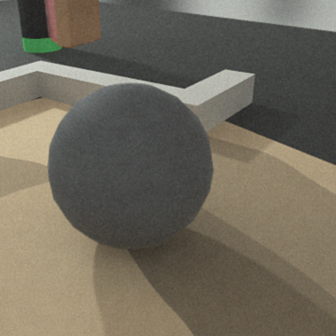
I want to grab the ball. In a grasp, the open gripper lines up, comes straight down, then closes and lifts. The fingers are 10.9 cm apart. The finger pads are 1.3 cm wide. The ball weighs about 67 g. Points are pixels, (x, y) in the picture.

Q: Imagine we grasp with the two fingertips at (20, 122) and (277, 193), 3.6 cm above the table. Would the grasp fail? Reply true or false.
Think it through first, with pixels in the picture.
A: Way in: clear.
The fingers overlap it by 2.4 cm from their tips.
Width at the pads: 5.7 cm
Once gripped, the pads press on it about 10° from head-on.
Weight: about 67 g
Center of mass: (129, 165), 0.2 cm horizontally from the middle of where it's gripped
The pads can hold that.
Answer: false
